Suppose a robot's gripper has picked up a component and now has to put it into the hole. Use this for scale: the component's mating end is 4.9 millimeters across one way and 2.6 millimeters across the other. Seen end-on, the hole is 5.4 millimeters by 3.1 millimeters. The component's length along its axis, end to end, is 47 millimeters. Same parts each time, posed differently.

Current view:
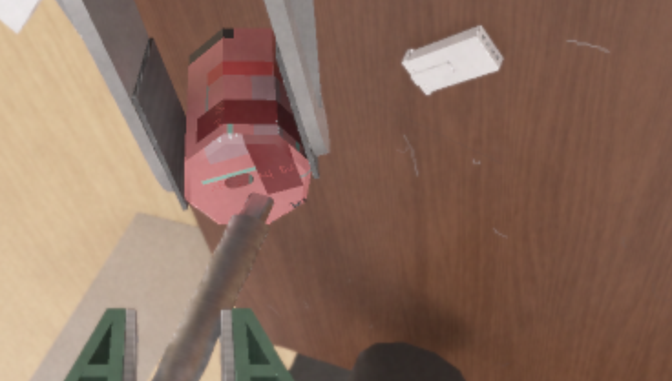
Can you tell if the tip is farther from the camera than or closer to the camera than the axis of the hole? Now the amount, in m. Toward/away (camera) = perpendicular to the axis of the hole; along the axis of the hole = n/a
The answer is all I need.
0.0000 m

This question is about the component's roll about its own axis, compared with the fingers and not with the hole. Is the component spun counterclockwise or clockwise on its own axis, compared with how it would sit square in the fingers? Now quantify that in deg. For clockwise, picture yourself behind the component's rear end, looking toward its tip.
8 degrees counterclockwise
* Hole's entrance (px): (239, 181)

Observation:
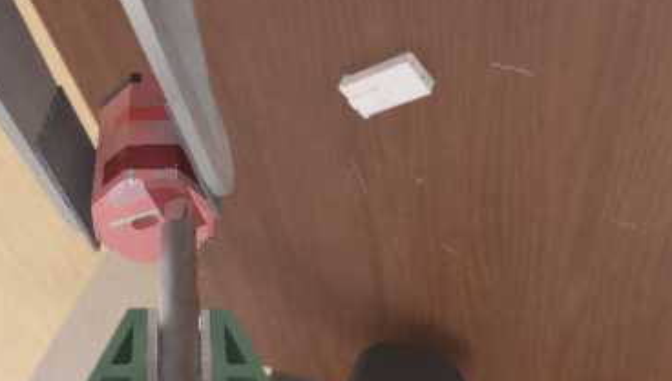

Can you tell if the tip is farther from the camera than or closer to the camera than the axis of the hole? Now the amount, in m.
0.0053 m closer

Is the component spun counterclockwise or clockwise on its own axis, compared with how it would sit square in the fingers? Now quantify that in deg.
24 degrees counterclockwise
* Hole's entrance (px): (144, 222)

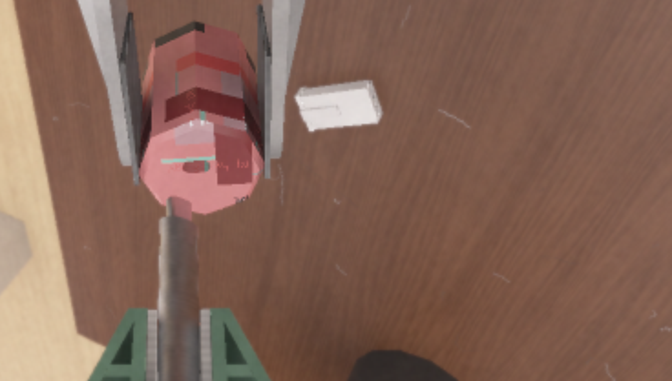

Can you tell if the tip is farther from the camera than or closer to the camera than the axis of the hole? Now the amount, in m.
0.0003 m farther

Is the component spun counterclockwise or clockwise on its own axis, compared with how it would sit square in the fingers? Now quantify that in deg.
25 degrees clockwise
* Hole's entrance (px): (196, 166)

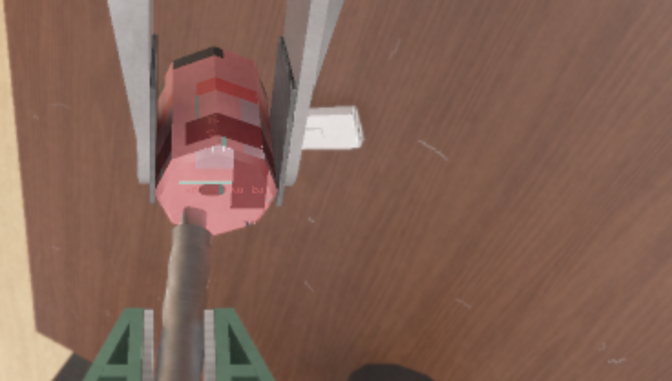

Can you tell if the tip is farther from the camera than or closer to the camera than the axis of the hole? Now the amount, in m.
0.0030 m closer

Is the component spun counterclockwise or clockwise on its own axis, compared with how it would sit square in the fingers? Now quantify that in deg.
11 degrees clockwise
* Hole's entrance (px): (212, 189)

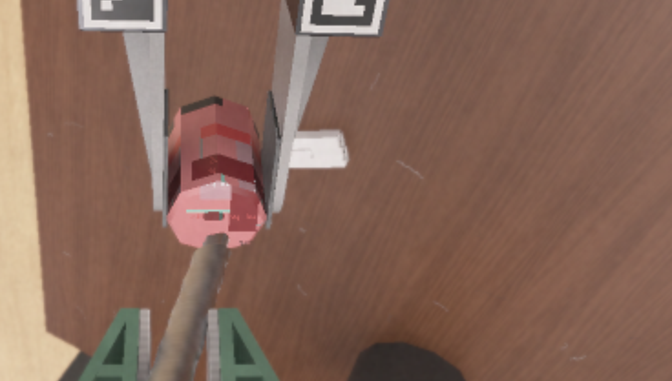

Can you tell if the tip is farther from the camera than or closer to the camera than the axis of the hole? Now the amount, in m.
0.0245 m closer
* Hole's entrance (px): (213, 216)

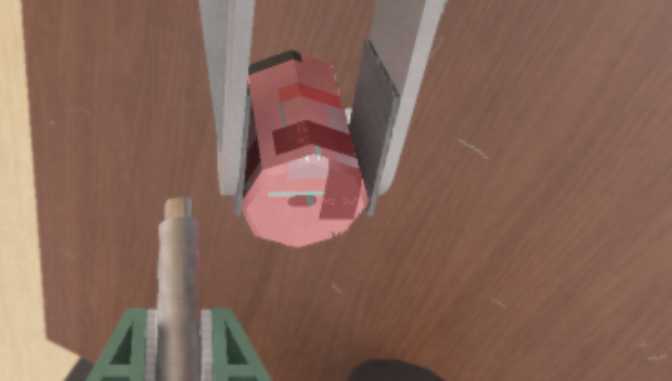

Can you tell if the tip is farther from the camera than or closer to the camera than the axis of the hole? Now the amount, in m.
0.0051 m closer

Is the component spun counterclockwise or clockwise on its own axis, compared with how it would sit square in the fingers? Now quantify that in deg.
12 degrees counterclockwise
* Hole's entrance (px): (302, 201)

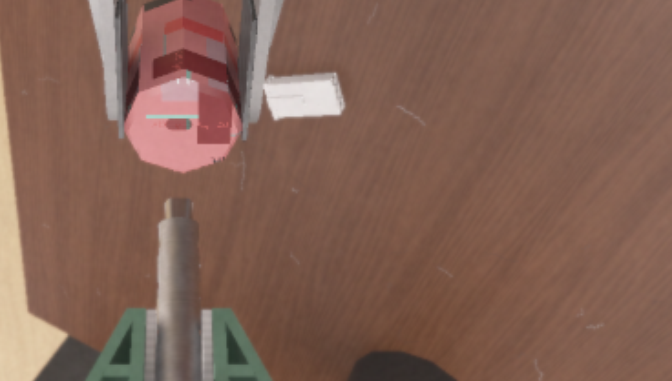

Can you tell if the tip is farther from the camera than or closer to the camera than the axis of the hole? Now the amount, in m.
0.0000 m

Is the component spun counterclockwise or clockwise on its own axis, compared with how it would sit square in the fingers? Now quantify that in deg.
0 degrees
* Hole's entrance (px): (178, 124)

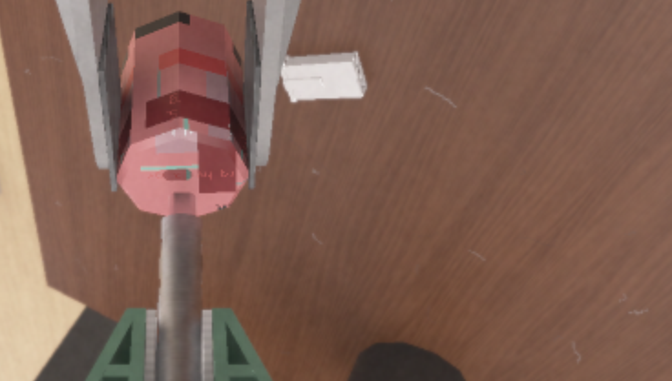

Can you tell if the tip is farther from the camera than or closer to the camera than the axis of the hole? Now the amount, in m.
0.0028 m farther

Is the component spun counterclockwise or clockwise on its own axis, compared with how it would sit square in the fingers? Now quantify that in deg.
0 degrees
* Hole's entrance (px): (177, 174)
